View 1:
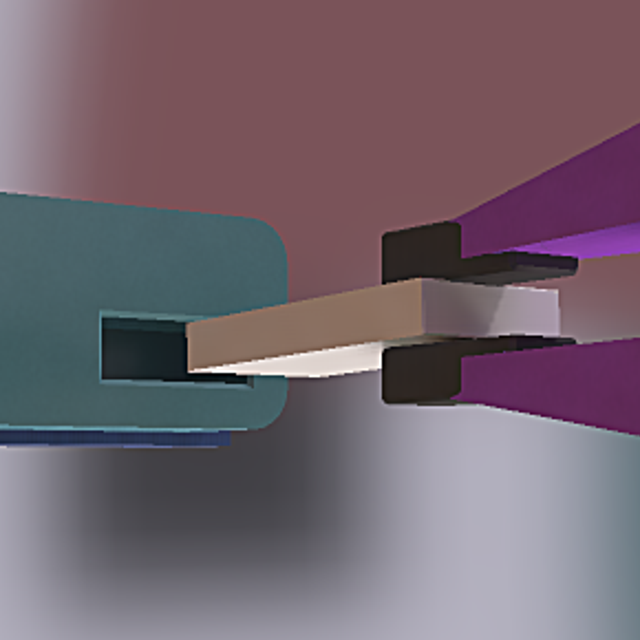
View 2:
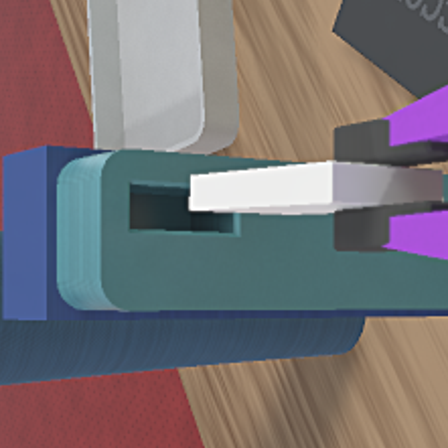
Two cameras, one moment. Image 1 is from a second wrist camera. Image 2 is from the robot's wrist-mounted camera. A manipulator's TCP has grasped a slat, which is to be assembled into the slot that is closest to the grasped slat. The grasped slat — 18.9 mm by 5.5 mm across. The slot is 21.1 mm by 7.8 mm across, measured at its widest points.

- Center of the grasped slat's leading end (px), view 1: (253, 351)
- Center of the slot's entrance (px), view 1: (179, 350)
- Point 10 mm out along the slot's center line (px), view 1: (220, 346)
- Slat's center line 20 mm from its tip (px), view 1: (359, 333)
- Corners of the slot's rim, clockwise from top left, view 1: (104, 315), (249, 324), (249, 383), (104, 378)
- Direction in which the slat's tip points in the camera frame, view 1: [-0.62, 0.04, 0.78]
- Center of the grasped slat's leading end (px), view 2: (240, 195)
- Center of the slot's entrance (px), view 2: (185, 209)
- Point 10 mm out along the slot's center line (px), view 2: (215, 205)
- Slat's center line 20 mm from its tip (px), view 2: (306, 191)
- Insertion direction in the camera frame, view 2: [-0.58, 0.00, 0.81]
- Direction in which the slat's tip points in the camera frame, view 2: [-0.53, -0.04, 0.85]
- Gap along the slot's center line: 18 mm
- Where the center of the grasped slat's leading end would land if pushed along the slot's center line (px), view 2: (186, 202)
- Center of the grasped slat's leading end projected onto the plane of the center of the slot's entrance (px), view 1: (178, 359)

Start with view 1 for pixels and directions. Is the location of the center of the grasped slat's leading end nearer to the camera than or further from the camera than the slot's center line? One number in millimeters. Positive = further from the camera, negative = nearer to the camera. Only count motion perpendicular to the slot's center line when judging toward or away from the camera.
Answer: 0

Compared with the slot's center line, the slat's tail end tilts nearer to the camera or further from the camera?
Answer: Further

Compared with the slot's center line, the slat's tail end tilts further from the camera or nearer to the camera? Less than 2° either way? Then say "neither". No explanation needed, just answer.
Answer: Further

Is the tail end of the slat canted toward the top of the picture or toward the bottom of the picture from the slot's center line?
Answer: Up

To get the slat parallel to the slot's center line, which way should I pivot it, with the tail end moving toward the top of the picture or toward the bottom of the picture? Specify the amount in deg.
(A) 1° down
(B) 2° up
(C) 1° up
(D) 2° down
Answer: D

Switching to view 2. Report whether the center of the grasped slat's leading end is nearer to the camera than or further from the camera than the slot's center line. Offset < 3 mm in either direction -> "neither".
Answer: neither
